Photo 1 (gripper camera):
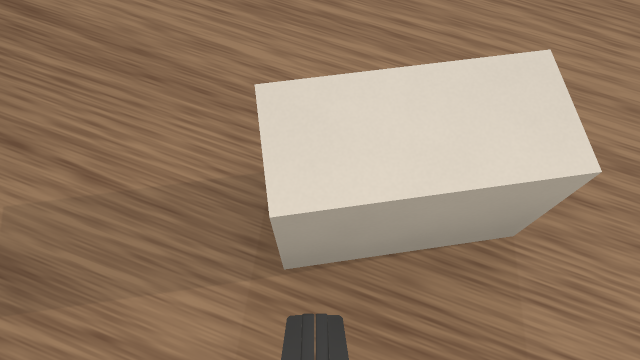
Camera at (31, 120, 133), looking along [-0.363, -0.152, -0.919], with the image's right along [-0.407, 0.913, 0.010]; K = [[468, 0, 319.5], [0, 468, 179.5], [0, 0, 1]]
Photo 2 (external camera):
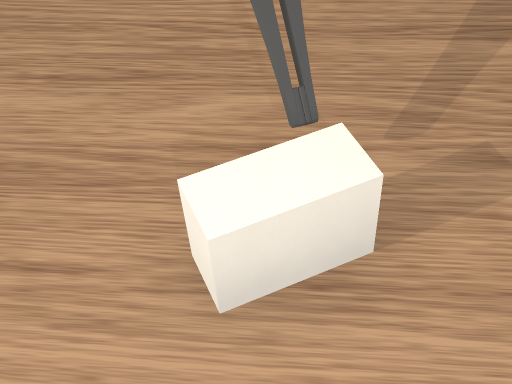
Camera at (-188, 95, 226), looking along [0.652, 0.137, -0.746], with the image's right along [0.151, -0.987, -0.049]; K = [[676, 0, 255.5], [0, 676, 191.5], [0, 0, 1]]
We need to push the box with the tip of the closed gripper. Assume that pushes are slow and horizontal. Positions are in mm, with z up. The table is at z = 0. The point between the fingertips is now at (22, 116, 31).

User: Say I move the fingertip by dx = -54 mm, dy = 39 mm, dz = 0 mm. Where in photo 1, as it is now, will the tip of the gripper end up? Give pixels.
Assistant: (558, 179)

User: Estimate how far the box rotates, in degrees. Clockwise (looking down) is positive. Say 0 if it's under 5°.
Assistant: -10
